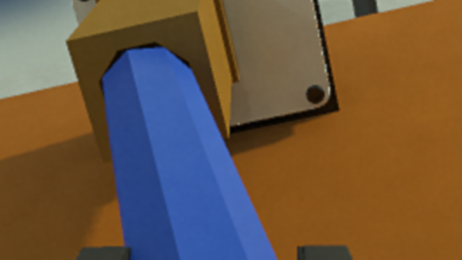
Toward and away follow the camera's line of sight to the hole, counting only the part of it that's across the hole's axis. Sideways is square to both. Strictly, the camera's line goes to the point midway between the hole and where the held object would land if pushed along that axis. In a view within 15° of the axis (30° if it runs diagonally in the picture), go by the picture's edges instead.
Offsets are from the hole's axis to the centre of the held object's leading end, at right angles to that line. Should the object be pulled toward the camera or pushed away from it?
pushed
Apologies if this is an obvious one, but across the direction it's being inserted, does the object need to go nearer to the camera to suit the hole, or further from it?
further
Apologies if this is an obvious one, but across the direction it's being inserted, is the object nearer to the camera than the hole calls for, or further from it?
nearer
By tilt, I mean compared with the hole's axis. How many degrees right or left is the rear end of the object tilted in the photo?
12.2° right.
